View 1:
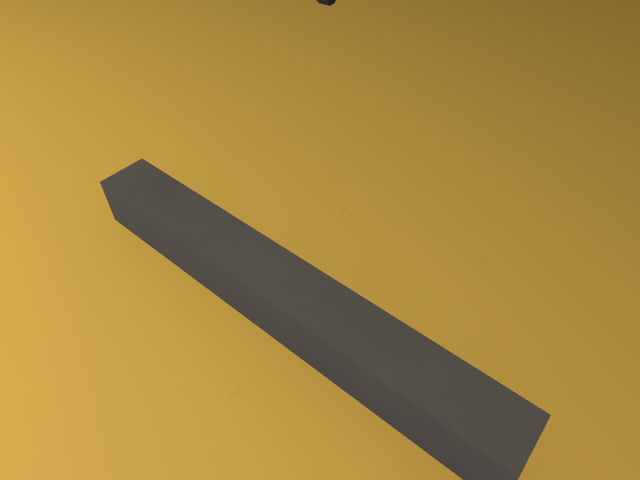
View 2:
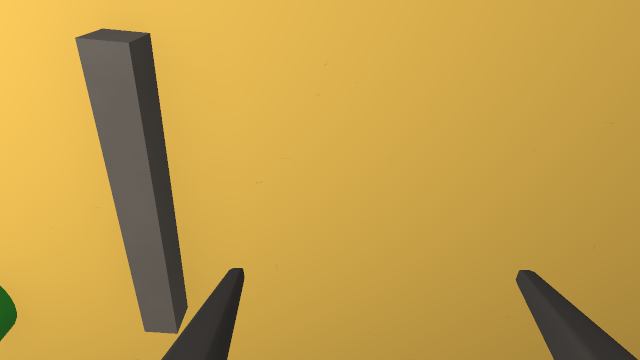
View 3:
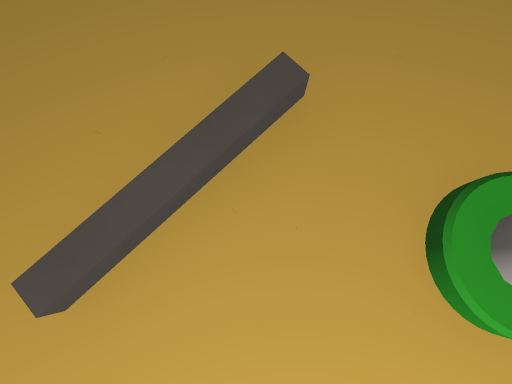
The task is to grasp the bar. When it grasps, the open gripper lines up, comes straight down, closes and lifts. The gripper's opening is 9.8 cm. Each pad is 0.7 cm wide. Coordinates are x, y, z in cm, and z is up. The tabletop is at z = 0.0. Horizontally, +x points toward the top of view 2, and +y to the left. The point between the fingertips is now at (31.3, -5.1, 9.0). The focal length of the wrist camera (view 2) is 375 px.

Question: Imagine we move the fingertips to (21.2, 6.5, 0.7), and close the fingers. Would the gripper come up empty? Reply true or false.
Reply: false

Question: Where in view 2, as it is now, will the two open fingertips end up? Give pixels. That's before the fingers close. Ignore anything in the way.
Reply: (115, 290) and (256, 291)

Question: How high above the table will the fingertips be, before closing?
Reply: 0.7 cm

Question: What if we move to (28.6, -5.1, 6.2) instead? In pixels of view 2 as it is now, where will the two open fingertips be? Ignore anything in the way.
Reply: (261, 271) and (474, 272)

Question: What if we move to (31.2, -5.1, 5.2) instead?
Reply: (259, 213) and (480, 214)

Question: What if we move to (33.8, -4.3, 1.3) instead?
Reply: (252, 125) and (448, 125)
